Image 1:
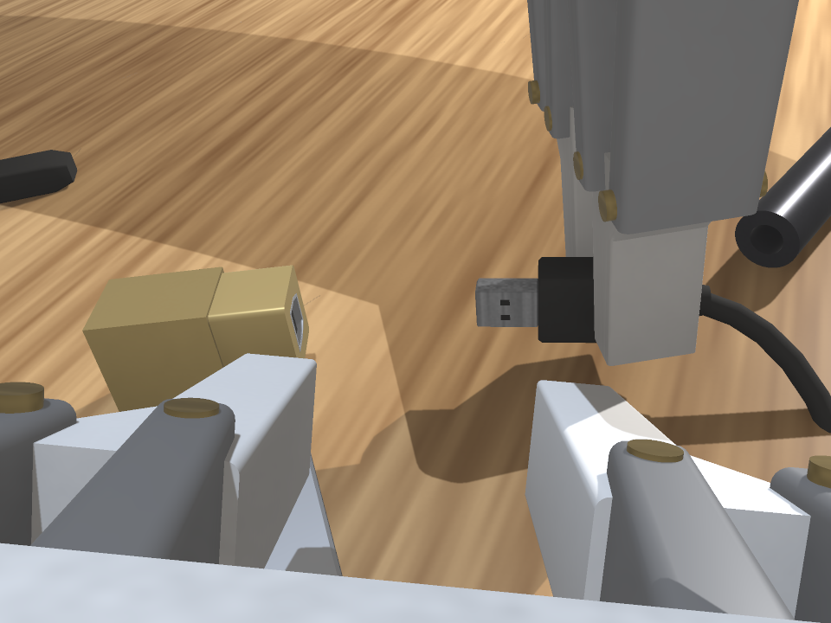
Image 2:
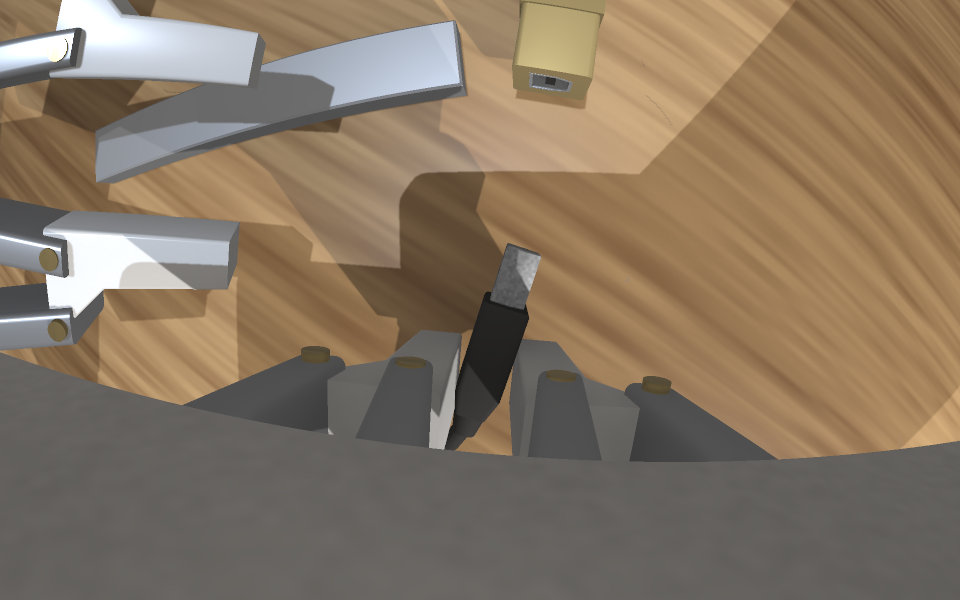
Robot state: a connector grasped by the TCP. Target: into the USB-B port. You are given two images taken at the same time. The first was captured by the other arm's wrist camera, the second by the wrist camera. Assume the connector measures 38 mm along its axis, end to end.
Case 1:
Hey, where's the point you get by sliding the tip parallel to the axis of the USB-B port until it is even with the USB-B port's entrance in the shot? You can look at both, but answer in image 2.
x=550, y=83
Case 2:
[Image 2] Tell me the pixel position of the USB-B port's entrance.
x=550, y=83
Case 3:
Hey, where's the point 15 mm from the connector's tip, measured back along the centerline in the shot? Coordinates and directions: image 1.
x=553, y=299
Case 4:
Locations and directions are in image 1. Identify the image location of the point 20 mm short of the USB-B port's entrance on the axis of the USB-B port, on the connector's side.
x=395, y=309
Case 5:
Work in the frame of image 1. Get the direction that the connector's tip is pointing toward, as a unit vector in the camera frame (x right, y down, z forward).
[-0.99, 0.00, 0.17]
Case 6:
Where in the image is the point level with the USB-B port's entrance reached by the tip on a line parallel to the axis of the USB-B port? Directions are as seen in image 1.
x=297, y=319
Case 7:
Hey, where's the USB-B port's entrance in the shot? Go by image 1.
x=297, y=319
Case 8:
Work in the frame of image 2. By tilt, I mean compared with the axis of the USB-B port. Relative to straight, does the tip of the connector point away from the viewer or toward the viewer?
toward
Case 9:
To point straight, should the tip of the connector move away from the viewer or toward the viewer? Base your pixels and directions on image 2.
away
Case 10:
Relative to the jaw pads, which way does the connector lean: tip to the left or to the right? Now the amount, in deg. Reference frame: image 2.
Right, 12.6 degrees
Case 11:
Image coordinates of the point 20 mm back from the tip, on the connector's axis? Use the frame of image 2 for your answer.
x=495, y=337
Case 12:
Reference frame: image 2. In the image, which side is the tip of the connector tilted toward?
Right
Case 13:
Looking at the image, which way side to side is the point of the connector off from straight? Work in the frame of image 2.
Right
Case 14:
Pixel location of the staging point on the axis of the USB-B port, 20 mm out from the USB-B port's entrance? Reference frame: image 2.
x=536, y=172
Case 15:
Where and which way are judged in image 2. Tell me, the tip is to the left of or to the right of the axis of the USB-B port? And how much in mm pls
Right, 0.1 mm
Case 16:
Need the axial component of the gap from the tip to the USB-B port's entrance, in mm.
36.4 mm
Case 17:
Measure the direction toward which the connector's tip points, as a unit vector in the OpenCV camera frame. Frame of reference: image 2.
[0.30, -0.94, -0.19]
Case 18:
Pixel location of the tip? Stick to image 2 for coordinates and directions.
x=524, y=249
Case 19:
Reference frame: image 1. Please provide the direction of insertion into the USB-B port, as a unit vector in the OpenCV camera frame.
[-0.99, 0.11, 0.07]
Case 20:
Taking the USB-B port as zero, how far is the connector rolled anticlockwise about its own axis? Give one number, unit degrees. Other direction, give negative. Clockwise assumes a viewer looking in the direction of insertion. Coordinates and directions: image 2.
-2.7
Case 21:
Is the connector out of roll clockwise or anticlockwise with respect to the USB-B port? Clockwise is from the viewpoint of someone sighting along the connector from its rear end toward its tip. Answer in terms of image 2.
Clockwise
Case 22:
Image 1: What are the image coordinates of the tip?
x=477, y=299
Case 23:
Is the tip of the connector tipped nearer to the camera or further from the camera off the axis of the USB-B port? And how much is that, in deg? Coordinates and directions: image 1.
Further, 5.8 degrees
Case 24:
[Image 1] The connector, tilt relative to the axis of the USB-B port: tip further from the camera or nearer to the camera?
Further
